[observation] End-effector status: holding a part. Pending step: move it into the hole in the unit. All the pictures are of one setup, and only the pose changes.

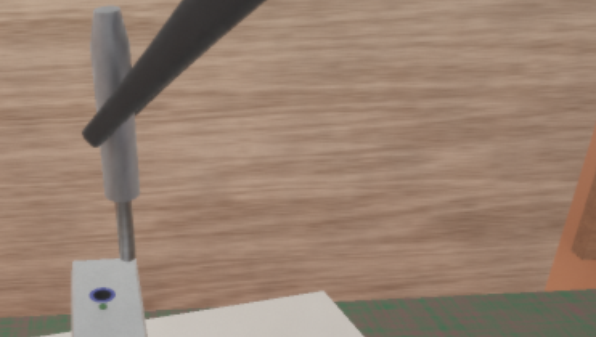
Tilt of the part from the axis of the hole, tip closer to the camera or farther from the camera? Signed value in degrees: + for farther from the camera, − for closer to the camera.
+3

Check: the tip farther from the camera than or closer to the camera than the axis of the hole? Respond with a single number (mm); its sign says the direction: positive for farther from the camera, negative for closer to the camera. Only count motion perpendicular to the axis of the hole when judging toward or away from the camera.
+0.4

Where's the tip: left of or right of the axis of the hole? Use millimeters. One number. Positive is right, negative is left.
+6.6
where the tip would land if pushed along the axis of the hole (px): (129, 292)
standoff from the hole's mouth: 9.8 mm

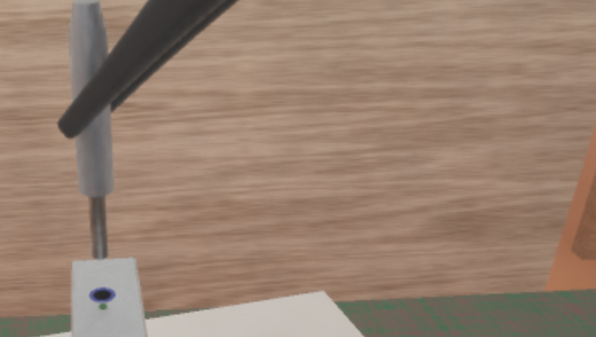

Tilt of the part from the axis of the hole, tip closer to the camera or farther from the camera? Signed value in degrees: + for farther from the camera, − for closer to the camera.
0

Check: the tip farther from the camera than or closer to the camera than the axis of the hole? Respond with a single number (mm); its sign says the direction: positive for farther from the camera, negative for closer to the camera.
0.0

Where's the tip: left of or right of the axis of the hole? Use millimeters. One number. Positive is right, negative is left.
0.0
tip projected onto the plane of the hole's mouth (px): (102, 295)
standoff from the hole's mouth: 10.8 mm

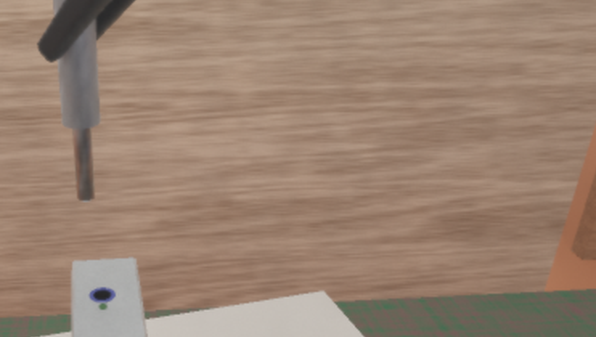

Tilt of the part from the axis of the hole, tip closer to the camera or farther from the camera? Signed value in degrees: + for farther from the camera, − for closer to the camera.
0

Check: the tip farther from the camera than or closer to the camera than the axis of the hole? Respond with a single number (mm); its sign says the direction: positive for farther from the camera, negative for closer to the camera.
-3.1

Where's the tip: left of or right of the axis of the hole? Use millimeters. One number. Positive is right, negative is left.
-2.4
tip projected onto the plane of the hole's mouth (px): (92, 302)
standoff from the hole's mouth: 28.0 mm

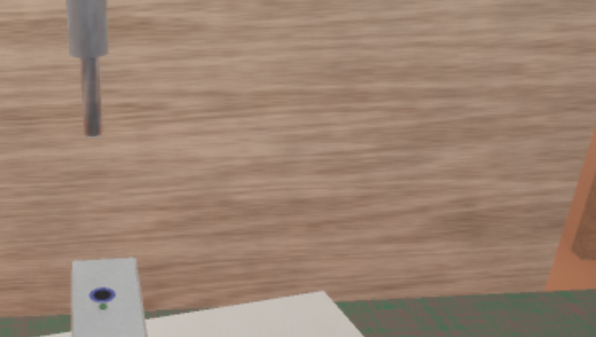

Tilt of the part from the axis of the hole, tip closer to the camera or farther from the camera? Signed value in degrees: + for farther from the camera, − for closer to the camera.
0

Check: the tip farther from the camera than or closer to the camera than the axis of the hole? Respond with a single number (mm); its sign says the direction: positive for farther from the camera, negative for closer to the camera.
0.0

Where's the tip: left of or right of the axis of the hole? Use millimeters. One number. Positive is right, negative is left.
0.0
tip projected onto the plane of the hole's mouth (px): (102, 295)
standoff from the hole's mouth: 41.7 mm

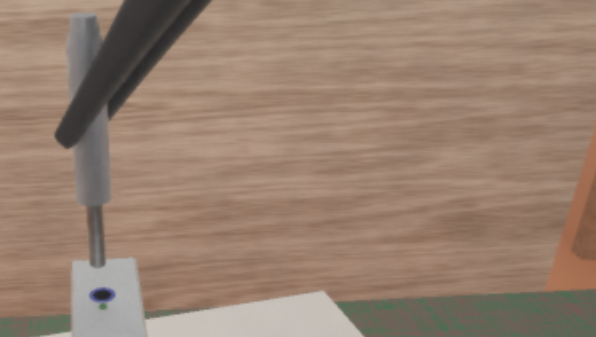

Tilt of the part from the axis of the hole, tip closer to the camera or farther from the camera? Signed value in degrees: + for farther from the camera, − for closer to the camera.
0

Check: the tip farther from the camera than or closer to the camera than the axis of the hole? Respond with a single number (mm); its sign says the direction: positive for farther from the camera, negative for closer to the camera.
+0.9

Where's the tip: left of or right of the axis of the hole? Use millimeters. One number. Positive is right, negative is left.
-0.7
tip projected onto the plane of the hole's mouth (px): (99, 293)
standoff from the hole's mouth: 8.0 mm

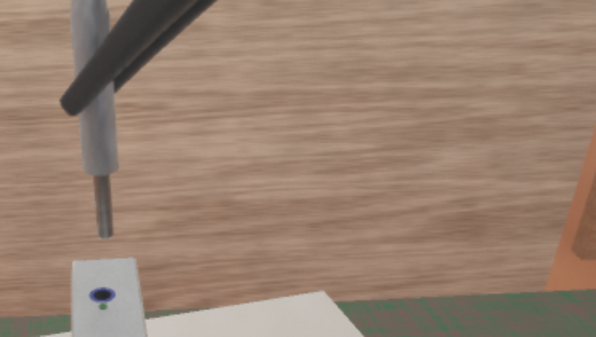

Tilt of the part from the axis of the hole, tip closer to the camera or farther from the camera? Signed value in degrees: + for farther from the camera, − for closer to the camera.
+2

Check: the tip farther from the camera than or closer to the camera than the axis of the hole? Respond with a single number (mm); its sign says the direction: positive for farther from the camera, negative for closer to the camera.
+2.7

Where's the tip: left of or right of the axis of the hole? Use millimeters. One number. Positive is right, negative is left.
+1.6
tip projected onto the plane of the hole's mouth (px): (108, 288)
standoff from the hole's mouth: 15.0 mm

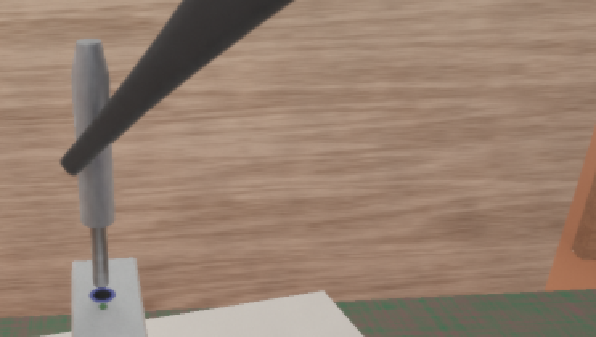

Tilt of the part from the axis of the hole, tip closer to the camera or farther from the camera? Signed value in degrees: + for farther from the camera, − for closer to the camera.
0

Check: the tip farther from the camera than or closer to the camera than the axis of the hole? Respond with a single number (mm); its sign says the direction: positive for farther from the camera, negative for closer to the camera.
+0.1

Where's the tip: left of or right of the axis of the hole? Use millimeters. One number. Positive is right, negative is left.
-0.1
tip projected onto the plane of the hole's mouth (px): (101, 294)
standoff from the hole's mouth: 2.9 mm

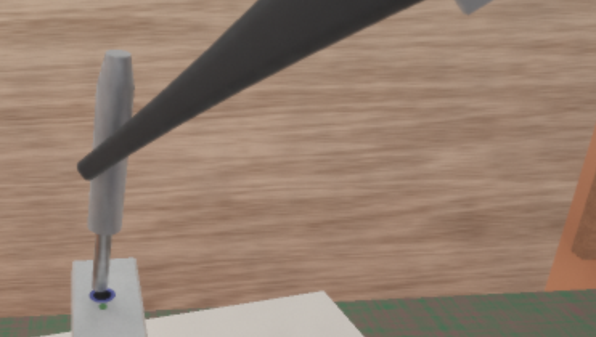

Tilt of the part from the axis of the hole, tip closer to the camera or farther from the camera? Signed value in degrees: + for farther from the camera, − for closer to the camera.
+2

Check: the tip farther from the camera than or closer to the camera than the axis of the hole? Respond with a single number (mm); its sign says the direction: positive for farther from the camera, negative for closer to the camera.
+1.5

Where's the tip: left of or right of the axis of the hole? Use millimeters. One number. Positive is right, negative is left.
-0.6
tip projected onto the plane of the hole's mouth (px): (99, 291)
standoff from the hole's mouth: 0.8 mm
